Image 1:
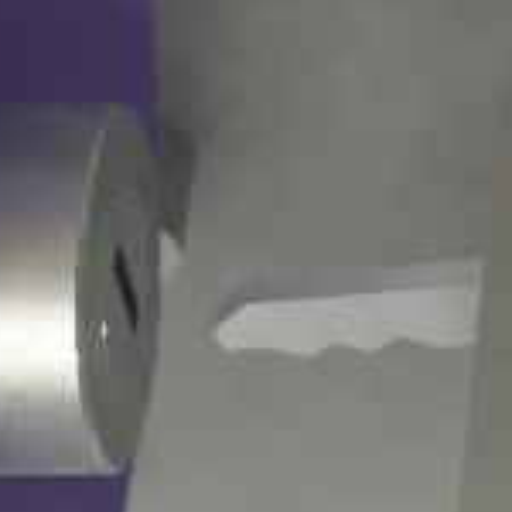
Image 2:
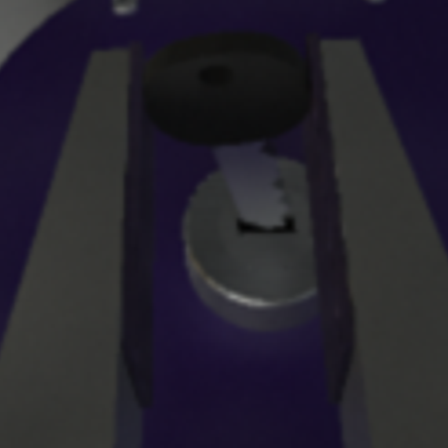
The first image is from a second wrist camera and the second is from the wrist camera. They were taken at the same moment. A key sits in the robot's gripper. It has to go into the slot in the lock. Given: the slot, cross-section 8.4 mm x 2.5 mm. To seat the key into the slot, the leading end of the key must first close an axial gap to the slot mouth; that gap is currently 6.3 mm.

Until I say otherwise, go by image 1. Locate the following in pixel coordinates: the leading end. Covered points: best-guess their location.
(220, 327)
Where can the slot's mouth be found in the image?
(126, 288)
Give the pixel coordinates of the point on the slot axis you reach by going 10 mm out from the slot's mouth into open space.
(279, 289)
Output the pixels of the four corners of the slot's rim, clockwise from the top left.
(117, 235), (139, 306), (134, 338), (112, 268)
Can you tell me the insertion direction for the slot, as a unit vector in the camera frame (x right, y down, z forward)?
[-1.00, -0.01, -0.02]
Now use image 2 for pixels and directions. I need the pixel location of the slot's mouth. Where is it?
(266, 225)
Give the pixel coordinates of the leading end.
(274, 220)
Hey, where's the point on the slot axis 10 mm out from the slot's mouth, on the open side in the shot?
(267, 192)
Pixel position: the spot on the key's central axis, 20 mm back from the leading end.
(247, 147)
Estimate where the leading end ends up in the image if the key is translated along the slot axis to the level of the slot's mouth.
(273, 240)
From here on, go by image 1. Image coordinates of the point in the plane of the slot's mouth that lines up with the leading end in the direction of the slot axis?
(123, 326)
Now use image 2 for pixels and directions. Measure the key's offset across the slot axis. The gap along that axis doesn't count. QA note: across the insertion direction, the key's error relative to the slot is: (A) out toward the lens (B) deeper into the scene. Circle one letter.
A
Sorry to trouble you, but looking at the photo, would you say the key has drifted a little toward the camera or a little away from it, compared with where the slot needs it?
toward
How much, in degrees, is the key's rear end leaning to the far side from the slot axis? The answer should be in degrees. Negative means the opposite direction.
-1.4
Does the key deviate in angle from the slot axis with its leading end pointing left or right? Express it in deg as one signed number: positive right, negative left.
10.4
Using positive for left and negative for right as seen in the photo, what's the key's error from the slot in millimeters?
-1.1 mm
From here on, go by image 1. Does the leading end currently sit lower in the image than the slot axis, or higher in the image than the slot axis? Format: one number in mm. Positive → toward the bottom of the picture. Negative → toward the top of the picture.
2.5
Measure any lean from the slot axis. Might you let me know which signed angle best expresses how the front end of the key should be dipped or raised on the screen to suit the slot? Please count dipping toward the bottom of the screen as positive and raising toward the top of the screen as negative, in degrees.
-5.2°
